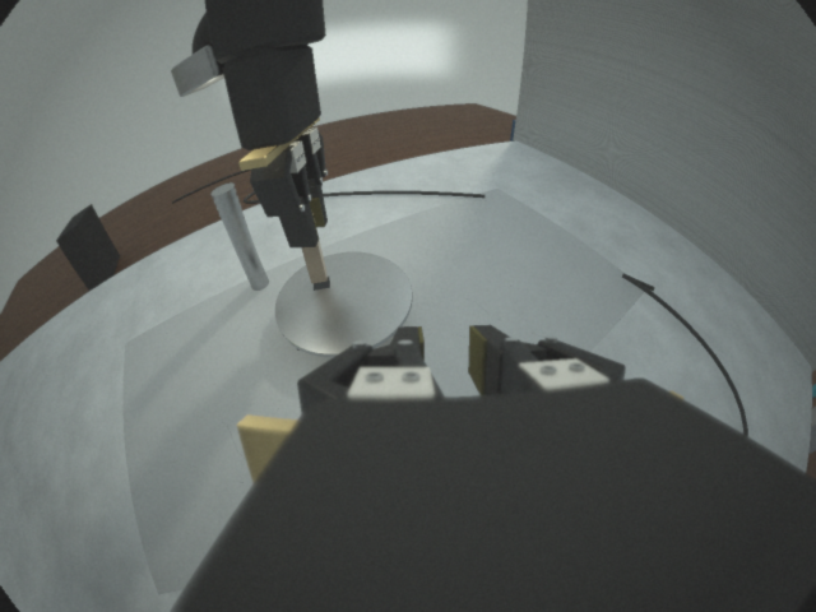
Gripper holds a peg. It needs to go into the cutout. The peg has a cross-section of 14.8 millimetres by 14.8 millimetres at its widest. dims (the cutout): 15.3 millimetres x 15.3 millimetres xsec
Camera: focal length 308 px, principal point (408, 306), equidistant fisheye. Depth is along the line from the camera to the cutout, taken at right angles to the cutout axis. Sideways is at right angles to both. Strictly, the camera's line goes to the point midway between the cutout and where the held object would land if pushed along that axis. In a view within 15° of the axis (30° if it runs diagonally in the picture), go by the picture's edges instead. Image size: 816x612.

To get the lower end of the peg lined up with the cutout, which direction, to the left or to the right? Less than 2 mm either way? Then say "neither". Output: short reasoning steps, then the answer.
Tip at (319, 277), cutout at (321, 283)
Gap along the axis ≈ 5.1 mm
Pushed straight in, it lands at (320, 281)
Its miss has a component of 0.5 px to the left
Scale that way ≈ 1.04 px/mm
Offset = 0.5 / 1.04 = 0.5 mm
Answer: neither
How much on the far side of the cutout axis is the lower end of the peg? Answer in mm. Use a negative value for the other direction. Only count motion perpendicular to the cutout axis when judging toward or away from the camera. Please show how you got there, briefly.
Tip at (319, 277), cutout at (321, 283)
Gap along the axis ≈ 5.1 mm
Pushed straight in, it lands at (320, 281)
Its miss has a component of 2.0 px further from the camera
Scale that way ≈ 0.69 px/mm
Offset = 2.0 / 0.69 = 2.9 mm
Answer: 2.9
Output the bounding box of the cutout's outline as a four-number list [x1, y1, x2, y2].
[313, 276, 329, 290]
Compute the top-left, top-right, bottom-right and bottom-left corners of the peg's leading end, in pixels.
(312, 274), (326, 271), (326, 281), (311, 283)
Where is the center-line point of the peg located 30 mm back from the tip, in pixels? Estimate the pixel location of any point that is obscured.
(312, 251)
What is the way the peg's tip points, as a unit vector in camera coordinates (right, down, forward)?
[0.02, 0.71, 0.71]
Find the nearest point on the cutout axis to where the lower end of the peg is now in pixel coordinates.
(320, 279)
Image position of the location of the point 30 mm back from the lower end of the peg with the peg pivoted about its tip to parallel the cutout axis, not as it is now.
(312, 252)
